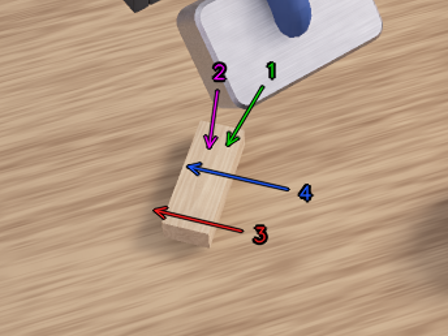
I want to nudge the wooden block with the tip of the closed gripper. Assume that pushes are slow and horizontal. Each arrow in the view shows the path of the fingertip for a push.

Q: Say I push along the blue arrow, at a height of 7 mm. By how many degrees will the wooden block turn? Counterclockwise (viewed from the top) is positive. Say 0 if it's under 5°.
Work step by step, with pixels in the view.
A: The push goes from (287, 189) to (188, 166).
In the view, it goes mostly left.
The center of mass is at (204, 182).
The push's line passes above the center of mass.
Pushing left, above the center of mass, turns it counterclockwise.
Answer: 46
